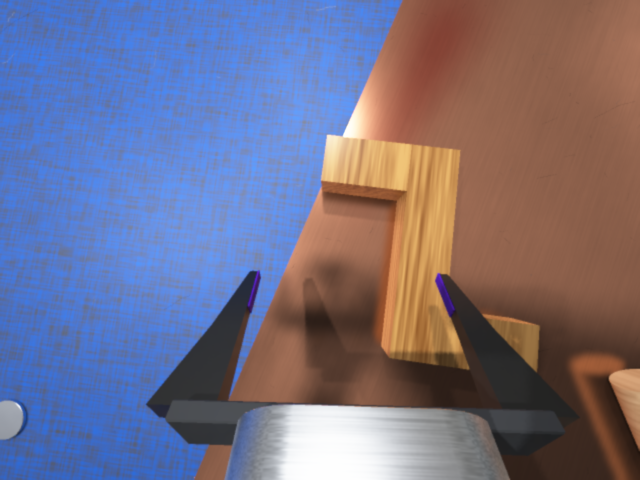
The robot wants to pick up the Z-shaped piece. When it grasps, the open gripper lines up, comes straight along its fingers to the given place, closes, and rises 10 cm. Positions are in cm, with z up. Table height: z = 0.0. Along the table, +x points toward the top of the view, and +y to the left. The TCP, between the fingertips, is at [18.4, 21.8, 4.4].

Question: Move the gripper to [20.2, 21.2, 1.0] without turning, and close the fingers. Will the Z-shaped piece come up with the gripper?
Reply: No.

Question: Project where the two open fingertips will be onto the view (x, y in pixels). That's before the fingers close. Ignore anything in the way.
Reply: [282, 244] and [422, 246]

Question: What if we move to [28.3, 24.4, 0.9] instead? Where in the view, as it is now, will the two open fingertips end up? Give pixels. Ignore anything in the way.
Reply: [238, 125] and [369, 125]

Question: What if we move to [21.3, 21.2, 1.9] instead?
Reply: [281, 225] and [427, 226]

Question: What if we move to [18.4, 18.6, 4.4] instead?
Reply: [322, 273] and [500, 276]

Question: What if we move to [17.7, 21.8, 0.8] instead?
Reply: [274, 283] and [413, 285]

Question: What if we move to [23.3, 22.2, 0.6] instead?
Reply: [269, 198] and [403, 200]

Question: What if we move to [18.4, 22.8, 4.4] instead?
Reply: [240, 273] and [415, 276]
